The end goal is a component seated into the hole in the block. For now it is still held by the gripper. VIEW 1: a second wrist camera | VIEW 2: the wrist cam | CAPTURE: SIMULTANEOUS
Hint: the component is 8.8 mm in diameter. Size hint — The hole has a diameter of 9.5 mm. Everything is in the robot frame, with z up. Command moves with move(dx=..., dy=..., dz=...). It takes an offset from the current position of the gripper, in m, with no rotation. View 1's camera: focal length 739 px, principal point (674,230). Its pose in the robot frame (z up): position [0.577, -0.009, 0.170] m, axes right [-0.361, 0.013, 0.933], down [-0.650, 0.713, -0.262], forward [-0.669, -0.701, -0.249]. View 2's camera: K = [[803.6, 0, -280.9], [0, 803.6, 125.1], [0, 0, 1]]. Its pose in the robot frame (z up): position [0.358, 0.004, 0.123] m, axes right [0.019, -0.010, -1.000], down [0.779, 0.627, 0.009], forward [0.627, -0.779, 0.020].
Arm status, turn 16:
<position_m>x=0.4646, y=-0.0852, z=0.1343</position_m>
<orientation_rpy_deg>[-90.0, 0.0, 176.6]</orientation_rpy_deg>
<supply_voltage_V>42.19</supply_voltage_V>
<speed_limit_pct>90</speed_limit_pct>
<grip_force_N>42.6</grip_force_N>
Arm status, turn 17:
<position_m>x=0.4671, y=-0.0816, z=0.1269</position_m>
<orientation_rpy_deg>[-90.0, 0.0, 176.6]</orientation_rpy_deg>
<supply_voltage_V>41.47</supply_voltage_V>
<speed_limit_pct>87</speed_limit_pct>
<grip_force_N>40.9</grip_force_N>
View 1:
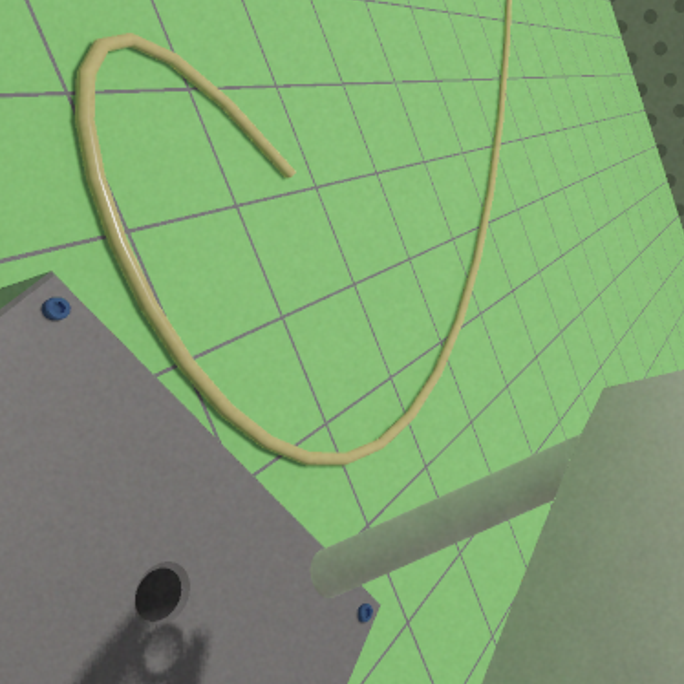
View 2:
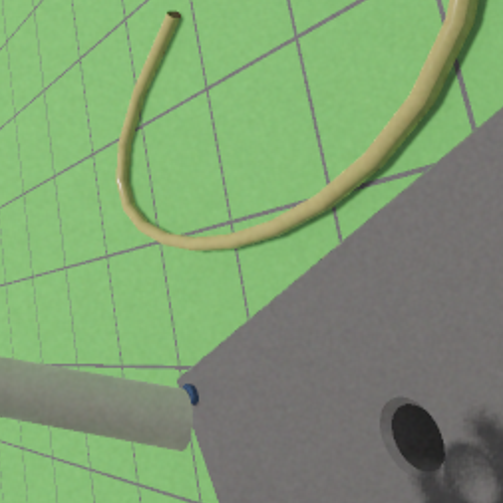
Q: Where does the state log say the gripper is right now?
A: x=0.4671, y=-0.0816, z=0.1269
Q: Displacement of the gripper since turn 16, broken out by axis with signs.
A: x=0.0025, y=0.0036, z=-0.0074
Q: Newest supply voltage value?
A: 41.47 V
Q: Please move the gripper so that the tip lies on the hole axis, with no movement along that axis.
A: move(dx=0.0046, dy=0.0003, dz=0.0000)
